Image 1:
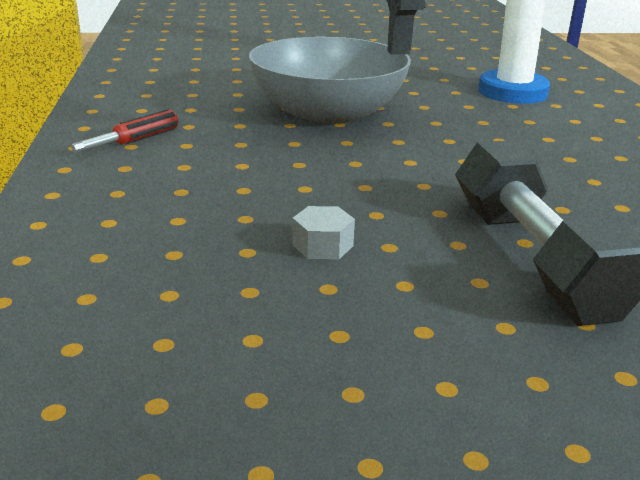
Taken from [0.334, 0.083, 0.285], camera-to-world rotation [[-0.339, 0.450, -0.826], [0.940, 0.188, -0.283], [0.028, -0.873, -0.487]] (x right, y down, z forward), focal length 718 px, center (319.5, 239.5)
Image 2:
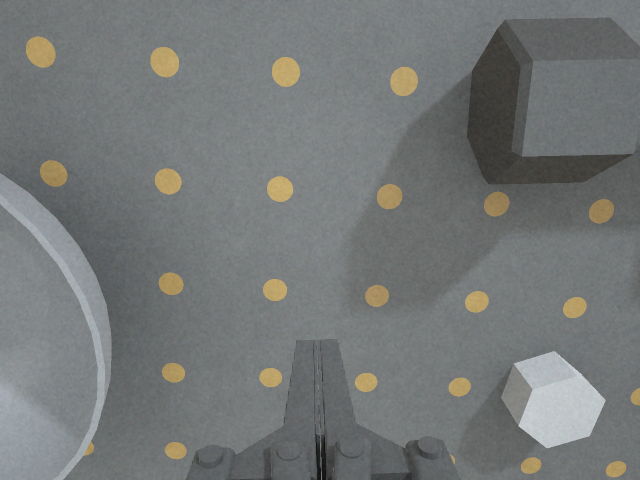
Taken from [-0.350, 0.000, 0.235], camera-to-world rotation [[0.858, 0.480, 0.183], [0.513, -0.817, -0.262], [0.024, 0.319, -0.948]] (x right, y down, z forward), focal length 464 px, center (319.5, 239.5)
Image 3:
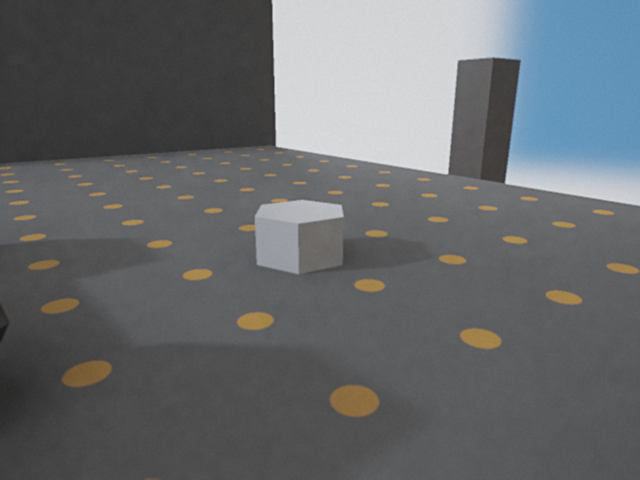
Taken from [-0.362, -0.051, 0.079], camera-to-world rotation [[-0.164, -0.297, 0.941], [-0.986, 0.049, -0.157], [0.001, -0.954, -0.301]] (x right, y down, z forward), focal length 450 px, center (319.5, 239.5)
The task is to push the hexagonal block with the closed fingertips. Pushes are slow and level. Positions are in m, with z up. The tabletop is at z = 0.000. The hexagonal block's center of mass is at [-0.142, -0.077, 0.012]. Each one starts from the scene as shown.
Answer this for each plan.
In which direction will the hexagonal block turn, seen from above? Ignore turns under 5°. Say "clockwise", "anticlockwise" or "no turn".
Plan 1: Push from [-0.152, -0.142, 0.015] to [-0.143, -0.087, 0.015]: no turn
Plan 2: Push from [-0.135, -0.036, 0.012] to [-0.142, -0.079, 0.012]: no turn
